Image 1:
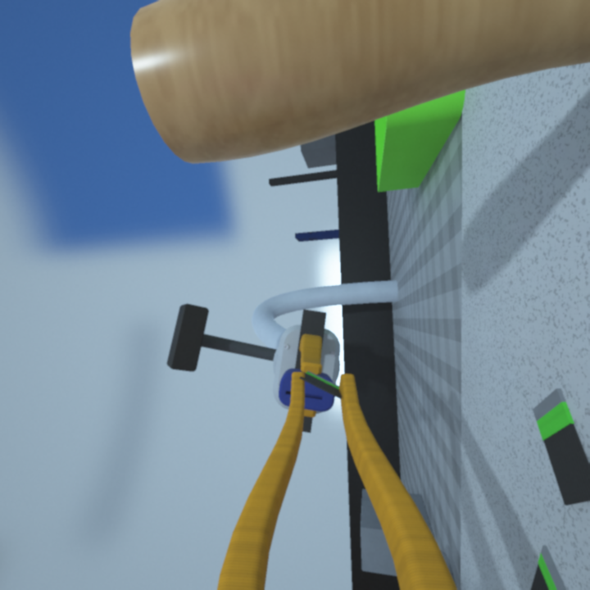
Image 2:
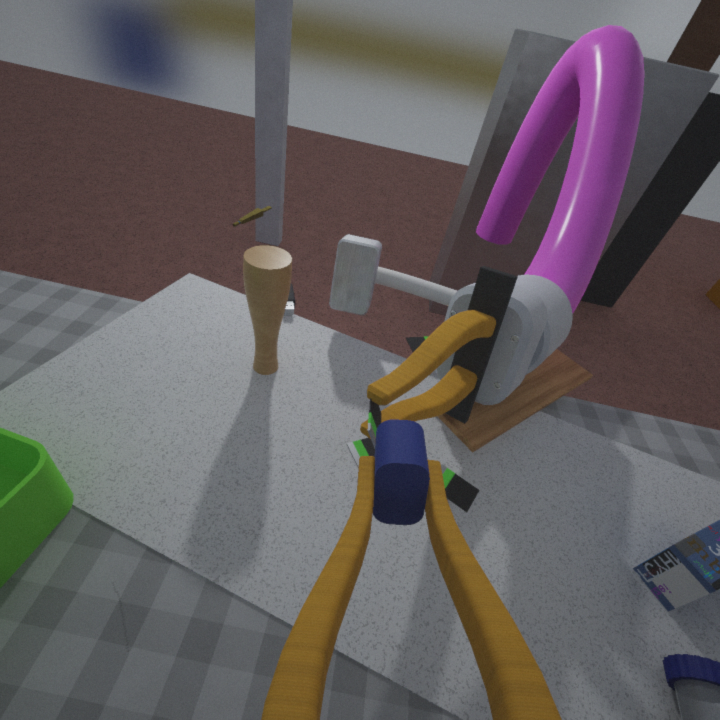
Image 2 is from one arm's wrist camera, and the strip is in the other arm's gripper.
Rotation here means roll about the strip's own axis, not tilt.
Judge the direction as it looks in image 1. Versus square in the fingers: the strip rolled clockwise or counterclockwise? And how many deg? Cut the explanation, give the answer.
23° clockwise

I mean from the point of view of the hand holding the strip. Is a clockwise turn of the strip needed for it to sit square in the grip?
No

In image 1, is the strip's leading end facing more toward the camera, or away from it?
Away

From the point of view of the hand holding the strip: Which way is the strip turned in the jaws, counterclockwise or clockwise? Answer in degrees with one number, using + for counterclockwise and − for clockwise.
-23
